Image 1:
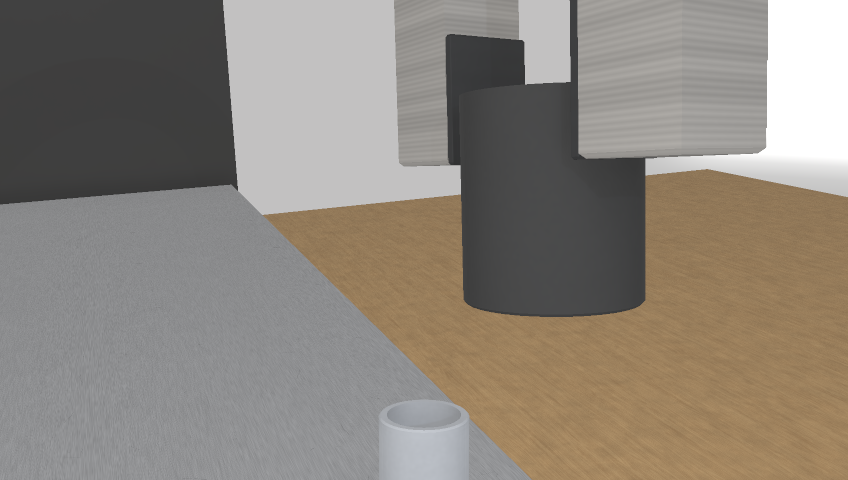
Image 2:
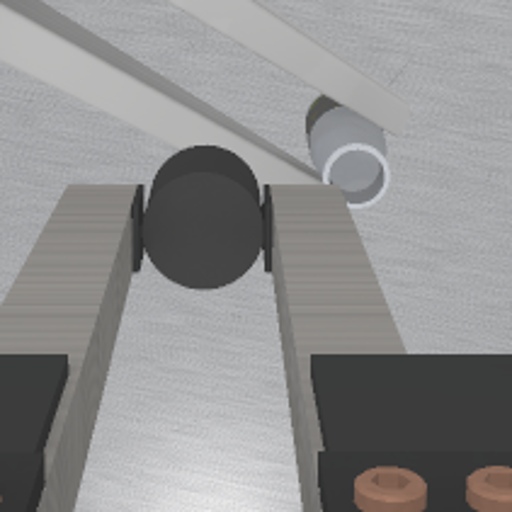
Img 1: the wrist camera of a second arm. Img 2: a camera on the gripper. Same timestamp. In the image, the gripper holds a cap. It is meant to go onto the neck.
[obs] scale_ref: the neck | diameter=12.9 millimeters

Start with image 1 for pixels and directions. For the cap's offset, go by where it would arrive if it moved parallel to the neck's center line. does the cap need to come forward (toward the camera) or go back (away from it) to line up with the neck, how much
back, 22.9 mm
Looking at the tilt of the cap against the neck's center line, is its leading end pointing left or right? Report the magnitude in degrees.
2 degrees right
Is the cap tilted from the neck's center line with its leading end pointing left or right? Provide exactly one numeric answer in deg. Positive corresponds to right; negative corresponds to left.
2
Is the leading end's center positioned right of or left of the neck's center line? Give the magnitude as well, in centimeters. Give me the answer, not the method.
1.55 cm right
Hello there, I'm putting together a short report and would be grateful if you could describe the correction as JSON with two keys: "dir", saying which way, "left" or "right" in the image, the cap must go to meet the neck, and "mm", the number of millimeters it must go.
{"dir": "left", "mm": 15.5}
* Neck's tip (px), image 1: (423, 414)
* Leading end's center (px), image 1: (552, 300)
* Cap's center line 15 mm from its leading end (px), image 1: (550, 158)
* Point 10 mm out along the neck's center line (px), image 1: (423, 345)
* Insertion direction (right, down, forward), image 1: [0.00, 0.99, 0.12]
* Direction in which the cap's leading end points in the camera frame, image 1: [0.03, 1.00, 0.09]
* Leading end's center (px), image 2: (205, 198)
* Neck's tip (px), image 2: (356, 177)
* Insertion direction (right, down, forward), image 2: [0.02, -0.26, 0.97]
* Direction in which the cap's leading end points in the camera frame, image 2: [-0.02, -0.25, 0.97]
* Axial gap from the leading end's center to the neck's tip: 2.13 cm
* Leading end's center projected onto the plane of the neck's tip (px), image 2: (211, 170)
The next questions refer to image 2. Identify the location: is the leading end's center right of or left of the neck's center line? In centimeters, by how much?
2.76 cm left
